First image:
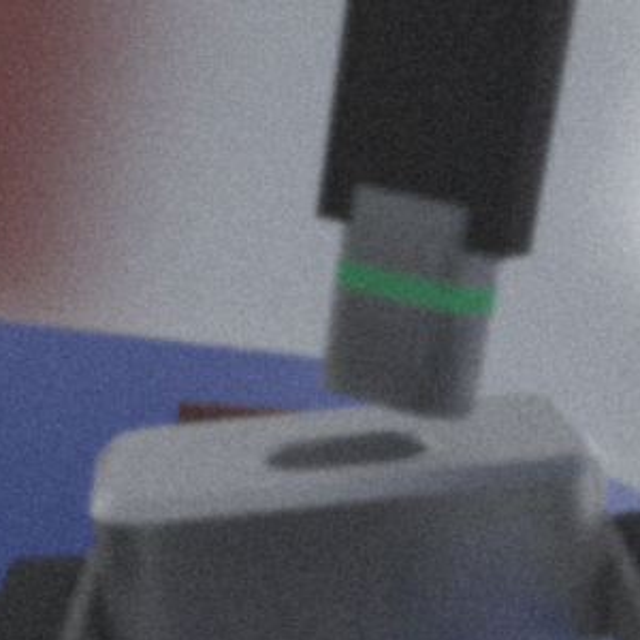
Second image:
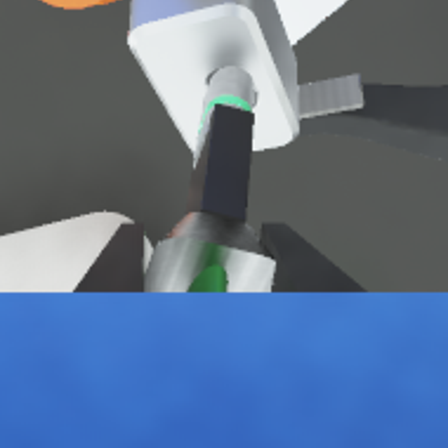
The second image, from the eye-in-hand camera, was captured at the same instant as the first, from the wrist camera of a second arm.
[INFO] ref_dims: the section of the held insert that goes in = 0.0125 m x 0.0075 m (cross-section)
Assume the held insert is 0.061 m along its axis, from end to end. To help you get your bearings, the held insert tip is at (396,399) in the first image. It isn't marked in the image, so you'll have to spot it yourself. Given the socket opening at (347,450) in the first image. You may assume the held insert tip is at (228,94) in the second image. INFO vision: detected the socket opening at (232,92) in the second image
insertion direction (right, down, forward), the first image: [0.05, 0.94, 0.35]
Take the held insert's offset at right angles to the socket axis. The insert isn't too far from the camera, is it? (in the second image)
No, it isn't.
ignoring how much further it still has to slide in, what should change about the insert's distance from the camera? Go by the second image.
make it farther
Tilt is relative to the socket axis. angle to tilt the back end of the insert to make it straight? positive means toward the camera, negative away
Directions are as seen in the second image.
-12.4°
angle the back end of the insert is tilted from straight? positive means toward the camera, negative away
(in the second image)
+12.4°
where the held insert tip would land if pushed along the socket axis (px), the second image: (228,77)
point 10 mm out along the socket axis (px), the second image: (232,138)
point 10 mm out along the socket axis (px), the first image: (336,322)
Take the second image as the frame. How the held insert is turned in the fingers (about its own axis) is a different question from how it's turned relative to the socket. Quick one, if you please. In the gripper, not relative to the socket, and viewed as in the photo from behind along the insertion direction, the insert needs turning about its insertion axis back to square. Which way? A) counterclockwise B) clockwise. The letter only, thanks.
A
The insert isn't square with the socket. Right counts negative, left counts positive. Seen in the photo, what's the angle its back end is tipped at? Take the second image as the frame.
4.1°
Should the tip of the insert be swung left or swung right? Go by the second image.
It should be swung left.
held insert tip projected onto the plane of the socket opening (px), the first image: (399,446)
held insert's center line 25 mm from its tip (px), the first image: (451,62)
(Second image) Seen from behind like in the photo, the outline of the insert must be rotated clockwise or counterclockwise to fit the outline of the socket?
counterclockwise
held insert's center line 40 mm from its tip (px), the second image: (206,273)
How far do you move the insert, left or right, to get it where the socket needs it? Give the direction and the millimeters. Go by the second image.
0.8 mm right
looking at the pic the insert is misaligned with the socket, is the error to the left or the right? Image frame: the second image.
to the left
